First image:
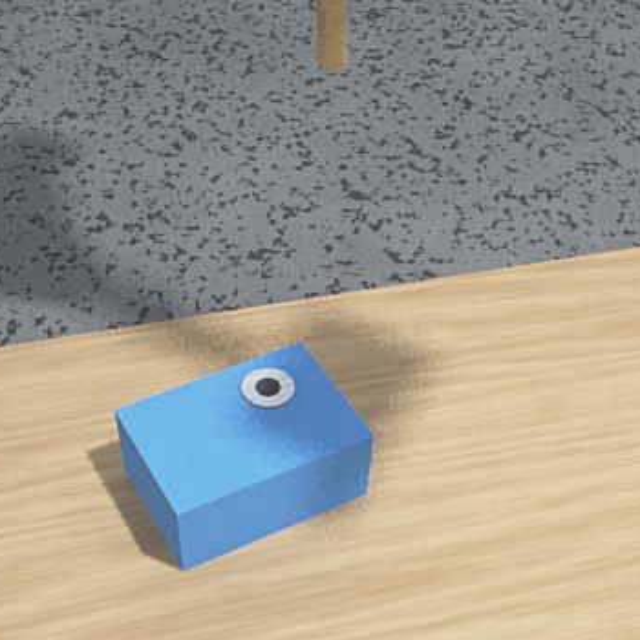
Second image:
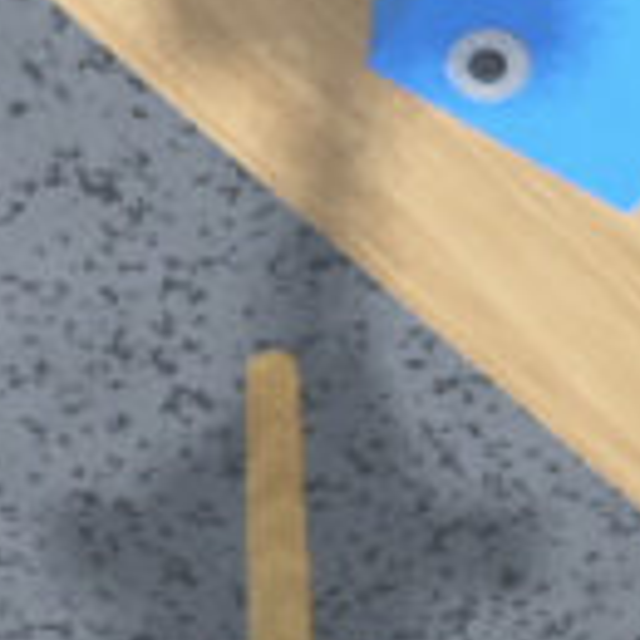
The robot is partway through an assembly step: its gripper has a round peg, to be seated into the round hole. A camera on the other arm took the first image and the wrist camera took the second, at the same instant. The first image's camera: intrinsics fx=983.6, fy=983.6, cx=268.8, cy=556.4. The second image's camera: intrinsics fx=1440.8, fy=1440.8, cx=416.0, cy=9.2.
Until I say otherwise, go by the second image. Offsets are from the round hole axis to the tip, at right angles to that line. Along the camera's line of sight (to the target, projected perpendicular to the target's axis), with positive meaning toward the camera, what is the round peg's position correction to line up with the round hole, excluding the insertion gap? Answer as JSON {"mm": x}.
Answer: {"mm": 1.9}
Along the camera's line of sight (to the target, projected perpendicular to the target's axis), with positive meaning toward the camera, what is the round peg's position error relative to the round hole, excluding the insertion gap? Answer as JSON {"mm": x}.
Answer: {"mm": -1.9}
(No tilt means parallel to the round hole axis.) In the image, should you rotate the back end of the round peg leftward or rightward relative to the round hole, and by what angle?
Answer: Leftward, 7°
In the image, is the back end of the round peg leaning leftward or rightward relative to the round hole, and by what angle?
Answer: Rightward, 7°
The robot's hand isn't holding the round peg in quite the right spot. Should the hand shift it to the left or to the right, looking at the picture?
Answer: It should shift it to the right.
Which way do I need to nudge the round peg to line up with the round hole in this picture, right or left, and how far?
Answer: Right, 30.5 mm
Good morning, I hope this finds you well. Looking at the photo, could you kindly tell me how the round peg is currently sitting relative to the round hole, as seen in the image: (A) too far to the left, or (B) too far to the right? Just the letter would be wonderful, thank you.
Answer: A
